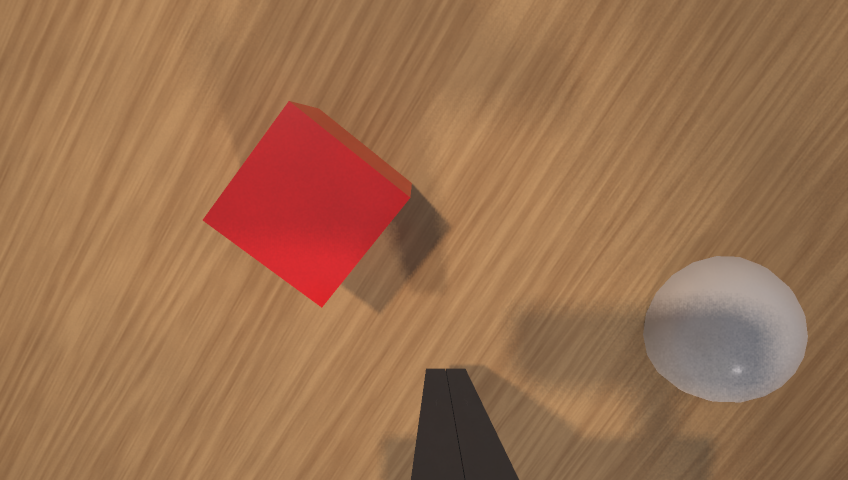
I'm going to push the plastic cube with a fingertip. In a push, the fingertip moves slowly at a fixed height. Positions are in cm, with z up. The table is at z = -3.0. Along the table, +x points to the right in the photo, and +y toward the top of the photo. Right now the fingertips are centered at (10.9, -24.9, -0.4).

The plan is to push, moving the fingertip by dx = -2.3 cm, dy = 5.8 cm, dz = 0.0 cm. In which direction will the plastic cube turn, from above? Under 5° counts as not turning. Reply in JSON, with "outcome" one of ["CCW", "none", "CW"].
{"outcome": "CCW"}

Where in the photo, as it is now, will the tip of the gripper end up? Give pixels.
(372, 203)
